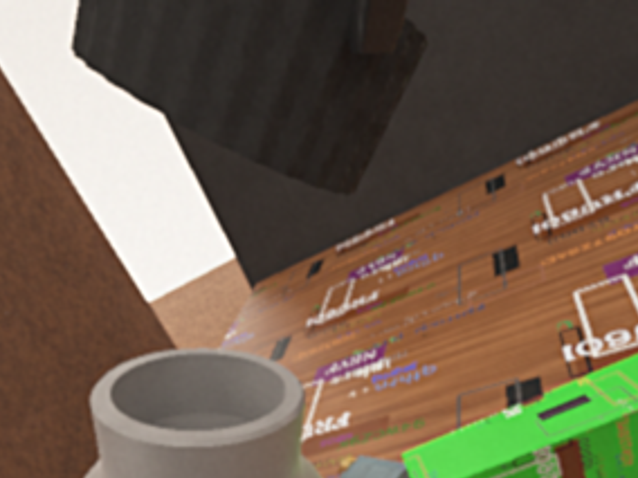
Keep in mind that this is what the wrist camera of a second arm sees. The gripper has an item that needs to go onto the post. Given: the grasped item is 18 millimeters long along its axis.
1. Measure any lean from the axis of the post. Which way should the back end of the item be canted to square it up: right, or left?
It should be canted left.
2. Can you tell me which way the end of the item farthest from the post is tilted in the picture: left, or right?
Right
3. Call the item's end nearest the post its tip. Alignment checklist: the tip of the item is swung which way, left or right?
left
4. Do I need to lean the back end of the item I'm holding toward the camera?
No.
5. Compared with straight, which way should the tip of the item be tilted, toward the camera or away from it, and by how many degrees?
Toward the camera, 4°
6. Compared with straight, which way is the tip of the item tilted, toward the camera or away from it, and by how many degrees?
Away from the camera, 4°
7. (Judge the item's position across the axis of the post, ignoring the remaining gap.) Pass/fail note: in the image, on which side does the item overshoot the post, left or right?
Right
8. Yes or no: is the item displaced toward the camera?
No
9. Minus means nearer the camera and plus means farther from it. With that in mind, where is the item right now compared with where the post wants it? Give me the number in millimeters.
+8.6 mm
